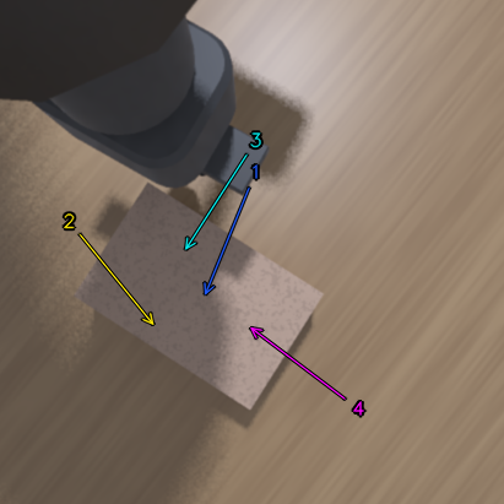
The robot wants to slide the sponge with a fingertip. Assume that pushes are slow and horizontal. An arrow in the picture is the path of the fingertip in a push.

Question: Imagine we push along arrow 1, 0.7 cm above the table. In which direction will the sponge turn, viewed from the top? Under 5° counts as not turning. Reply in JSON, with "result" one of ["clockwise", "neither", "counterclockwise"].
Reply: {"result": "neither"}
